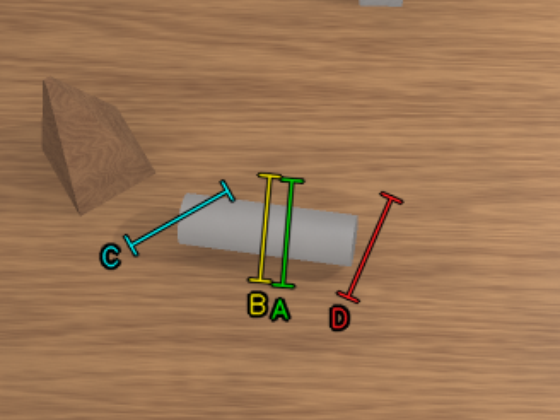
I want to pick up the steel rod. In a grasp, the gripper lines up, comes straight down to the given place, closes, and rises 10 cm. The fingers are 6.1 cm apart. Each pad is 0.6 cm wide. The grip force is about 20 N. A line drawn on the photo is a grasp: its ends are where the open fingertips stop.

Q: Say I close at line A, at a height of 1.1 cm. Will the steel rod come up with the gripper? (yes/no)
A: yes
